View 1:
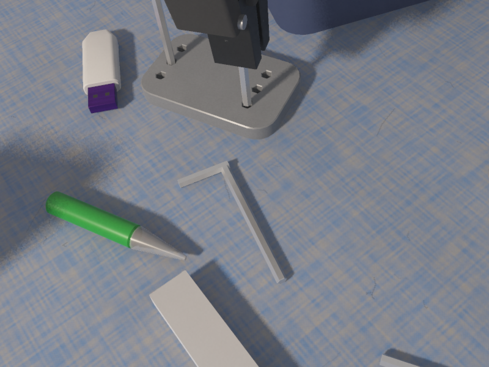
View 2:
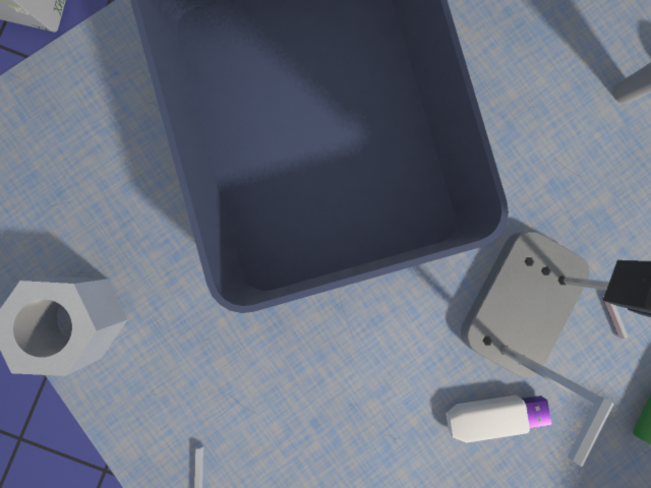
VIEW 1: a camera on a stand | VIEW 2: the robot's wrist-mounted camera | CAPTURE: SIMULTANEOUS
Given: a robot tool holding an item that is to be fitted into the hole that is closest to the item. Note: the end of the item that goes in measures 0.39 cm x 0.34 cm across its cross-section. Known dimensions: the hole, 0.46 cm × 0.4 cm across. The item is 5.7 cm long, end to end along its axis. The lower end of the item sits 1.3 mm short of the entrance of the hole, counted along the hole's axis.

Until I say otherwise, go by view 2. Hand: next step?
Twist the item 9° clockwise, as seen from its rear end. Shift the item 0.9 mm to the near side. Then slide it straight in.
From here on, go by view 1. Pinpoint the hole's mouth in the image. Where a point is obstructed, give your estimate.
(247, 103)
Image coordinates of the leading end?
(247, 103)
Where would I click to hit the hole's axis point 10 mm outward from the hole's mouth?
(245, 87)
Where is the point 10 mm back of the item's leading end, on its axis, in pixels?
(245, 86)
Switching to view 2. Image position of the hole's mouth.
(562, 280)
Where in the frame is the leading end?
(566, 280)
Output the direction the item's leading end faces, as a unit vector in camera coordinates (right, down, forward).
[-0.02, 0.03, 1.00]
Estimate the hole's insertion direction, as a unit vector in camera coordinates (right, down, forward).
[-0.02, 0.03, 1.00]
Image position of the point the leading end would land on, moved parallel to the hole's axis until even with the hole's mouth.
(564, 280)
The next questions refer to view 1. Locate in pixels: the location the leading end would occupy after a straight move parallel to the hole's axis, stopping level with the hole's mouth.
(247, 105)
